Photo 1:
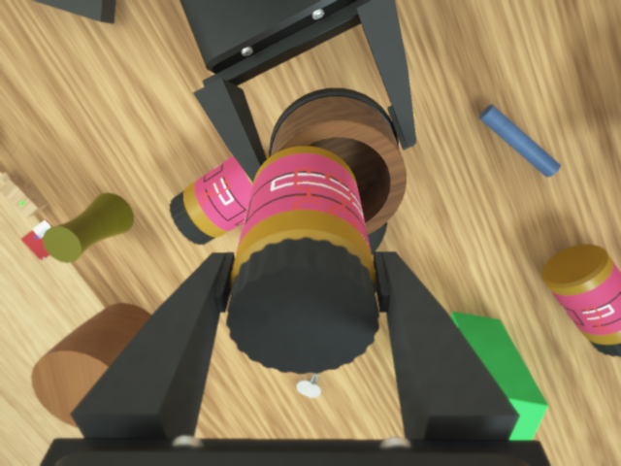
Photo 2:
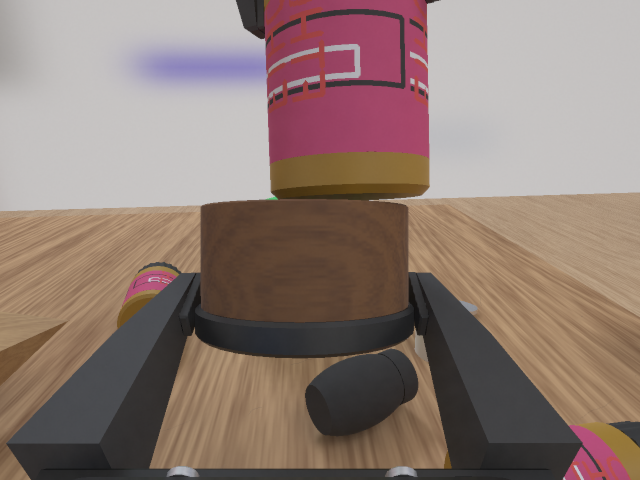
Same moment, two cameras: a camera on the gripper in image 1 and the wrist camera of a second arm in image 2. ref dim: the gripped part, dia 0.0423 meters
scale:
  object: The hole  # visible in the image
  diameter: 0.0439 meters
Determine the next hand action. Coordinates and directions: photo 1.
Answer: Tilt the gripped part's tail end 2 degrees away from the camera, pivoting on its leading end. Move the gripped part 13 mm right and 1 mm toward the camera. Then slide it straight in.
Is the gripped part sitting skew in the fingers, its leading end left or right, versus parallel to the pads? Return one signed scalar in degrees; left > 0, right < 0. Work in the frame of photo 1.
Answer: 1
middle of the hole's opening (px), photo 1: [336, 187]
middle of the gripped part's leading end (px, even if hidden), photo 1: [304, 193]
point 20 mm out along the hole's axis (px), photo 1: [339, 215]
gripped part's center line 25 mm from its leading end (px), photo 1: [304, 227]
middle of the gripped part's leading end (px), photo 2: [349, 197]
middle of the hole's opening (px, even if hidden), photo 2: [305, 207]
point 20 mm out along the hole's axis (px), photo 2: [305, 136]
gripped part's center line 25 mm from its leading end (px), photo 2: [347, 104]
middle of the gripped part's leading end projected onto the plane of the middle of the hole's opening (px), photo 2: [349, 206]
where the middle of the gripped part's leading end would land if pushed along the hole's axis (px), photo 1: [305, 190]
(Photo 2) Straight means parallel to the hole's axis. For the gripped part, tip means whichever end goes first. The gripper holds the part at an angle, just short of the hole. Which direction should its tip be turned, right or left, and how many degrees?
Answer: Left, 2 degrees
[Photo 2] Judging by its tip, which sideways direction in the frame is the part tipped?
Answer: Right
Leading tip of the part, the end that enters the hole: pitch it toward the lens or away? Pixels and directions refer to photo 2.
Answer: Toward the lens
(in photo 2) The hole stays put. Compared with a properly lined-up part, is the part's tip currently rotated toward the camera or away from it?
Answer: The tip is rotated 2° away from the camera.
